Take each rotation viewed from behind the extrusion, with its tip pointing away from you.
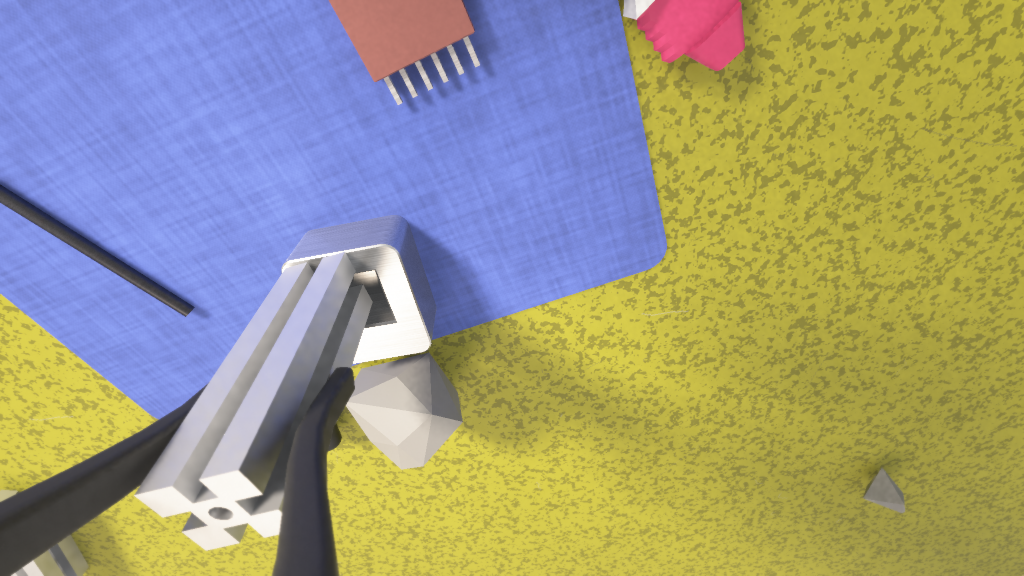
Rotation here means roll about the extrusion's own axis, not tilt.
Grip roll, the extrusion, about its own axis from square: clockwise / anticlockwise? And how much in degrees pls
Anticlockwise, 16°

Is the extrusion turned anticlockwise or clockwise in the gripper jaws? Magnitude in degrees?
Anticlockwise, 16°
